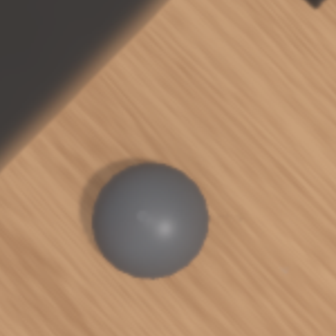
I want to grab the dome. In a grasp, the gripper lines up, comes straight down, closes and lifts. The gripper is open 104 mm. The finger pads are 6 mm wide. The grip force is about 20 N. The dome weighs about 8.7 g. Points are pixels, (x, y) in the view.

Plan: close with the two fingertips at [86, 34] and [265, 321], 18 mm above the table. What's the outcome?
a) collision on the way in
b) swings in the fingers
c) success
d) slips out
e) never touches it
e
